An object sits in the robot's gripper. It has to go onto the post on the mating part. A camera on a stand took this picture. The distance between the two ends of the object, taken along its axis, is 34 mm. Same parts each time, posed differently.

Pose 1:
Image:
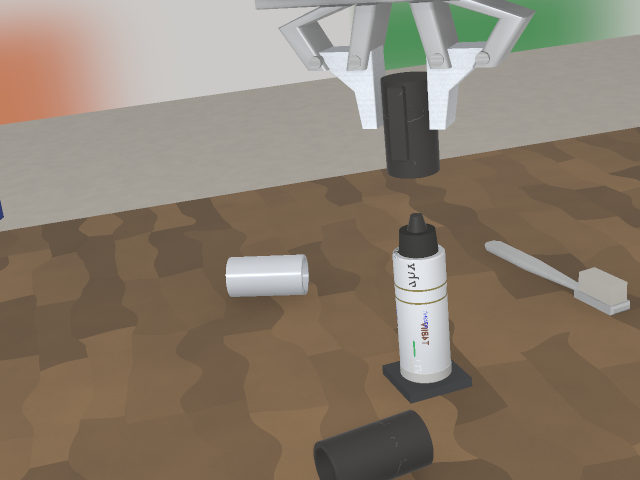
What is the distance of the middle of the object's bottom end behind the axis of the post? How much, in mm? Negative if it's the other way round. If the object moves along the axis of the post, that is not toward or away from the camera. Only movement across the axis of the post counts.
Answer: 0

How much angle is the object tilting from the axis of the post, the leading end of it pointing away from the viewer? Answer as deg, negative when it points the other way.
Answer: 0.0

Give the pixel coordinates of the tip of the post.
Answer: [416, 214]

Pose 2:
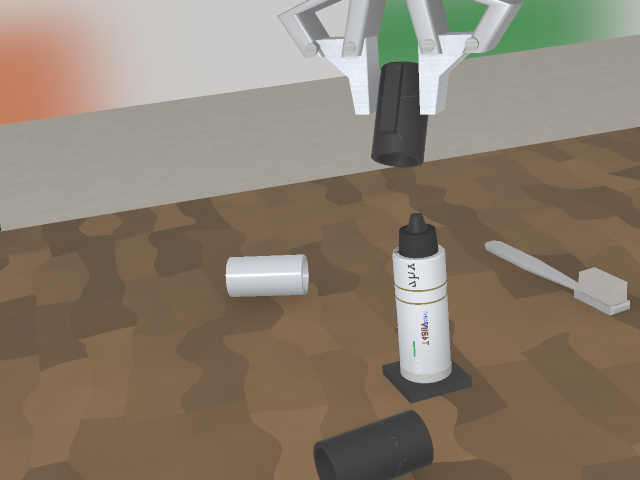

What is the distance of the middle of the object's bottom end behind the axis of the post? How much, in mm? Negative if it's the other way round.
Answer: 2

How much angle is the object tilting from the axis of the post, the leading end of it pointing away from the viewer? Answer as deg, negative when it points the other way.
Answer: -31.7

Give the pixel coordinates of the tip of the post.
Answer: [416, 214]

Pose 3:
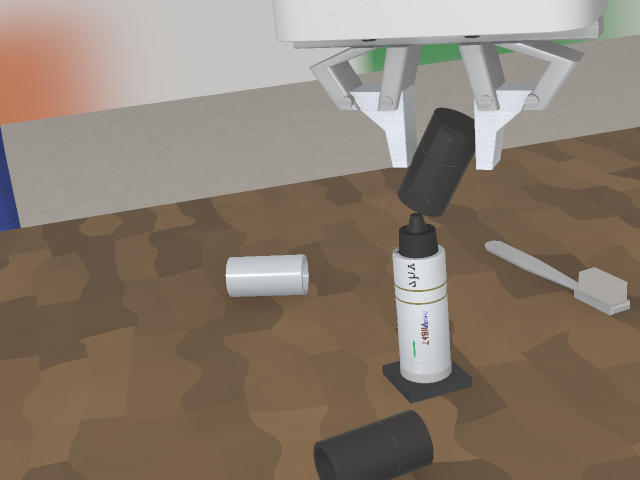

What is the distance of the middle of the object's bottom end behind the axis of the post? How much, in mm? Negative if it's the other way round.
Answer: 1

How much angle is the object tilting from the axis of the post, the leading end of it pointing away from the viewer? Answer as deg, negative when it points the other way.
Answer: 9.8

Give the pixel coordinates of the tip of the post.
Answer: [416, 214]

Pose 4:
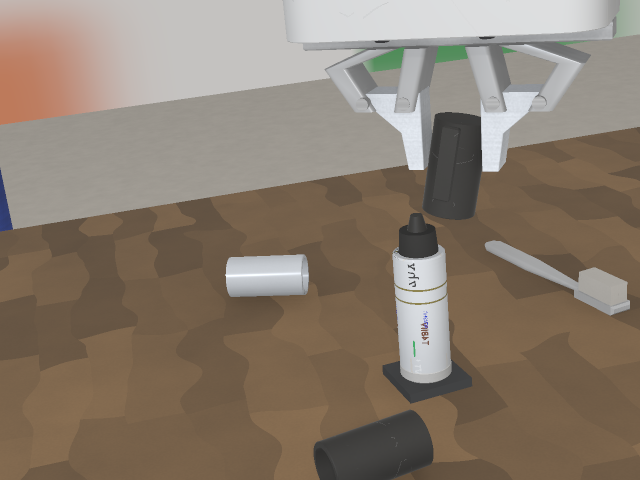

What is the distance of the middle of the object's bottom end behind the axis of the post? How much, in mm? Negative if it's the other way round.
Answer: -3

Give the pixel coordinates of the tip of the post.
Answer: [416, 214]

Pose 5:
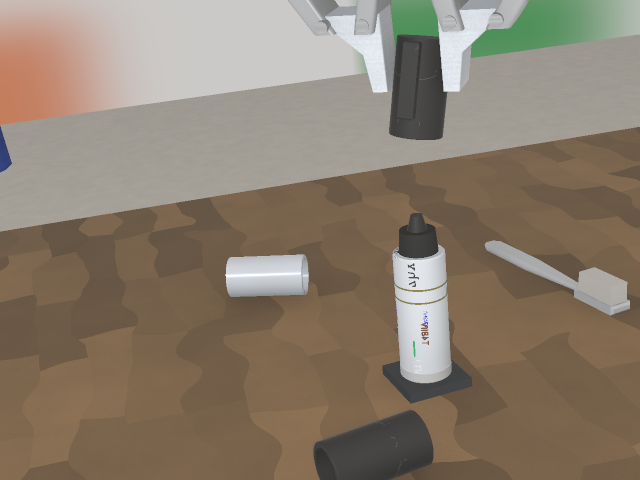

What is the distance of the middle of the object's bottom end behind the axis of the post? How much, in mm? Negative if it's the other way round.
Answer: -1

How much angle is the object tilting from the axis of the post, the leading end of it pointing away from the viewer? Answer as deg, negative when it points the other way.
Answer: -4.9

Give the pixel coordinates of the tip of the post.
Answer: [416, 214]

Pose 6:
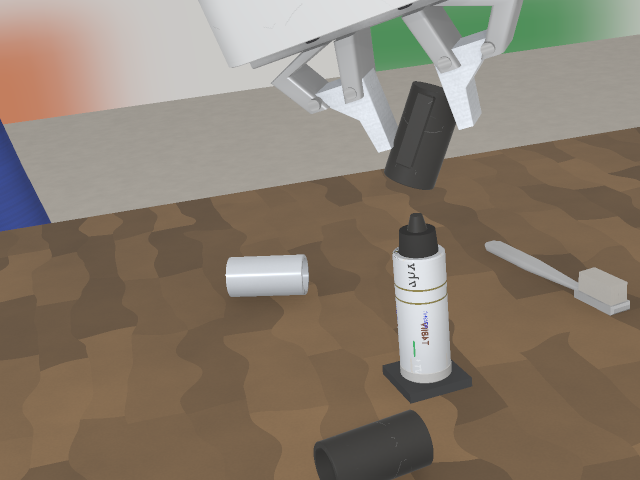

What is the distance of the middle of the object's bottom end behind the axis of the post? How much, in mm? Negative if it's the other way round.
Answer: 1

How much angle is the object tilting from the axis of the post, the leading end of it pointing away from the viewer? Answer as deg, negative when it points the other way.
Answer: -1.9

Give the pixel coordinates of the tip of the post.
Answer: [416, 214]

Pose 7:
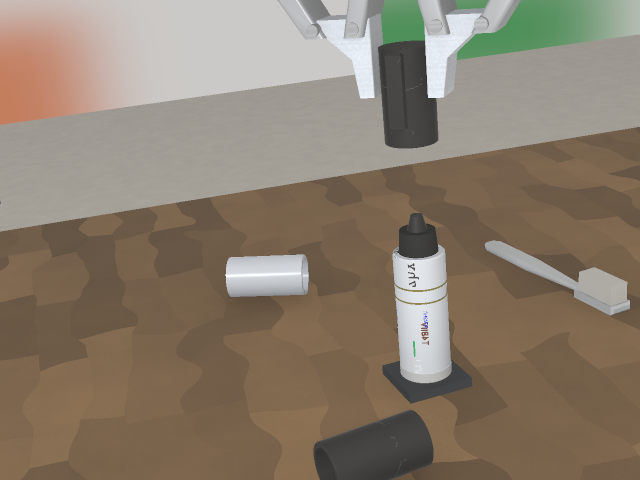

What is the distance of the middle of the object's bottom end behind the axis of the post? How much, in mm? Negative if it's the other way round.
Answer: 0

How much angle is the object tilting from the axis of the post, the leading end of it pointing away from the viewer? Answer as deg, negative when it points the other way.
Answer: 0.0

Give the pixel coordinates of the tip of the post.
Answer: [416, 214]

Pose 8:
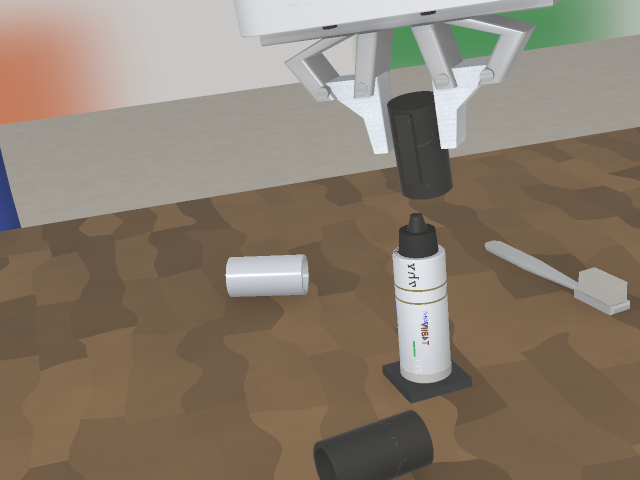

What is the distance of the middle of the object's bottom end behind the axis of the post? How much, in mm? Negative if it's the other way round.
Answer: 3

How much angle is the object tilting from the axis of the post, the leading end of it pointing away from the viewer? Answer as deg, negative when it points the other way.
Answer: 6.4

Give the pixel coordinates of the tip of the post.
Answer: [416, 214]
